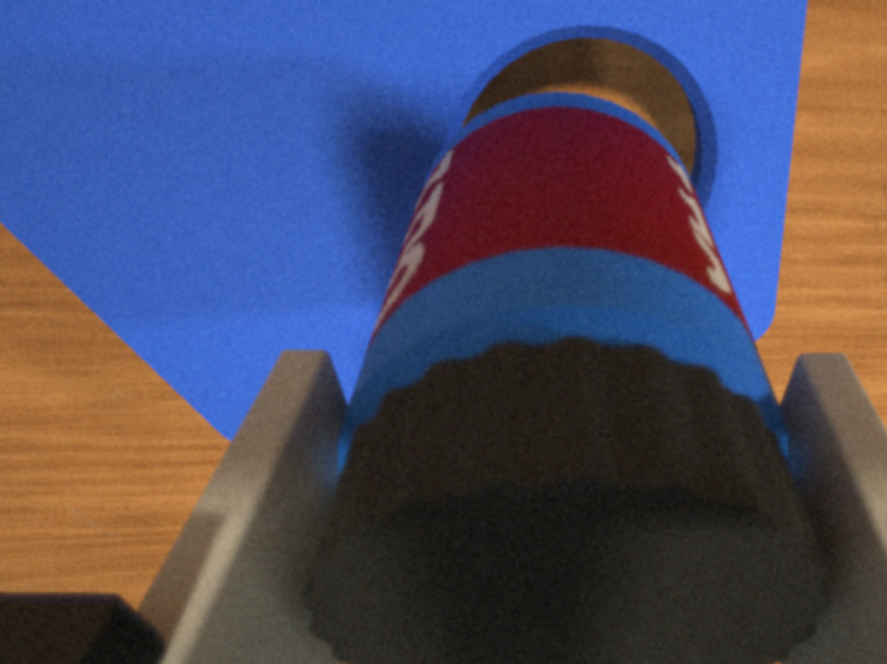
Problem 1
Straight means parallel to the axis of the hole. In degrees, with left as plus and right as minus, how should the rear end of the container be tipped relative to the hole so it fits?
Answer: -4°

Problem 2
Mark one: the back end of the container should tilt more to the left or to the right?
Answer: right

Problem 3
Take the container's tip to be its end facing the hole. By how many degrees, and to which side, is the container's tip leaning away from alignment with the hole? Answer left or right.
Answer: 4 degrees, right

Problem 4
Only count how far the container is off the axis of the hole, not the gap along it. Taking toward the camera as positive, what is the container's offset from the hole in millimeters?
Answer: 1.5 mm

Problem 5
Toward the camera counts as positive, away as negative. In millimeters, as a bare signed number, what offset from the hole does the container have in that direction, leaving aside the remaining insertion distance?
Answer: 1.5

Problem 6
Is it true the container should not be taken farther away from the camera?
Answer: No

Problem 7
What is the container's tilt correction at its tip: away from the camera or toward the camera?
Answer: The tip needs 4° toward the camera.

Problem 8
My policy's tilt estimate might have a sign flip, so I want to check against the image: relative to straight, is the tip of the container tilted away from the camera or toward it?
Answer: The tip is tilted away from the camera.

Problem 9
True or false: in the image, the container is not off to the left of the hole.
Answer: False
